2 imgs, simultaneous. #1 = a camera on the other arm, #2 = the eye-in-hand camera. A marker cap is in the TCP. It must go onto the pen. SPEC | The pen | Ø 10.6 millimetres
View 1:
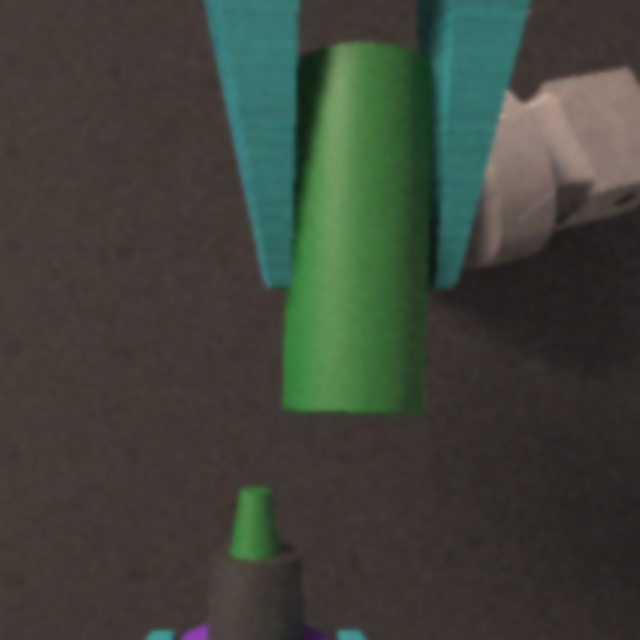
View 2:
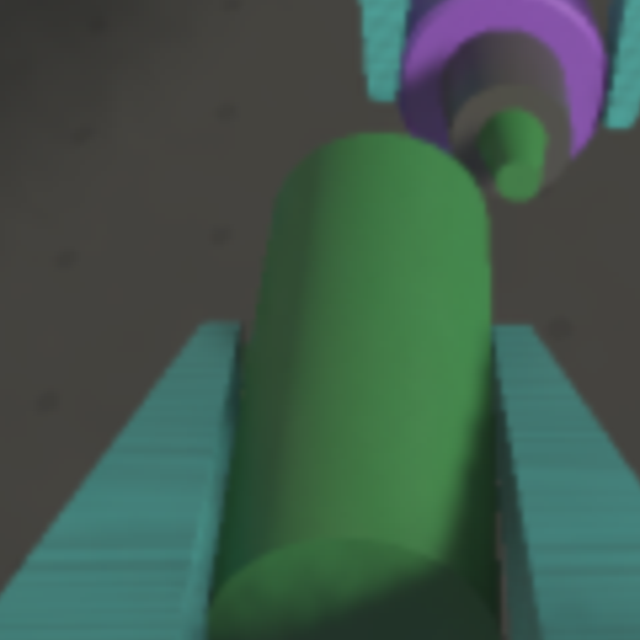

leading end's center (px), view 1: (353, 413)
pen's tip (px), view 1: (255, 490)
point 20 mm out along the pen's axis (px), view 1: (255, 299)
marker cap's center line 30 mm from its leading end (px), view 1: (360, 127)
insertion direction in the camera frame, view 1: [0.00, 0.99, 0.10]
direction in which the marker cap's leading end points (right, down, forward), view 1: [-0.03, 1.00, -0.01]
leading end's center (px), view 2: (379, 223)
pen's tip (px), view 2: (518, 181)
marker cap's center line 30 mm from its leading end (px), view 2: (357, 559)
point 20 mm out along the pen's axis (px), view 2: (544, 332)
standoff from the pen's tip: 8 mm
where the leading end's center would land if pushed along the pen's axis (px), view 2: (379, 169)
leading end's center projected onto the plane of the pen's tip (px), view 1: (352, 490)

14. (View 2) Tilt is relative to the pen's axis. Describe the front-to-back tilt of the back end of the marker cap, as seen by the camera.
Leaning away from the camera

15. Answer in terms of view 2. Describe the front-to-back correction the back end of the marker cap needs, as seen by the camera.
Leaning toward the camera

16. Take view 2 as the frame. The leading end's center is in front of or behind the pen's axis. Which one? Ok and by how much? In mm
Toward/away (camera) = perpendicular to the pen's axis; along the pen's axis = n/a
in front, 2 mm

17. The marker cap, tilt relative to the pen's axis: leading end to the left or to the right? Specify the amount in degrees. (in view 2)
right, 3 deg

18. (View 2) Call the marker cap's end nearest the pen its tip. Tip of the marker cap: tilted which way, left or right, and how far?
3° to the right

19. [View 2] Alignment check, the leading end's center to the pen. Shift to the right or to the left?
right

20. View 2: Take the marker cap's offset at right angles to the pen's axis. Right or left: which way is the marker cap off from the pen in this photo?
It's off to the left.

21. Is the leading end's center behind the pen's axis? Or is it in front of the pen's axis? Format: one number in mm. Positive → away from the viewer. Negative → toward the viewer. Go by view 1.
1

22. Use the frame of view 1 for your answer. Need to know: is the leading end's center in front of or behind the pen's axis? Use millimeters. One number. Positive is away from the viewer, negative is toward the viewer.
1
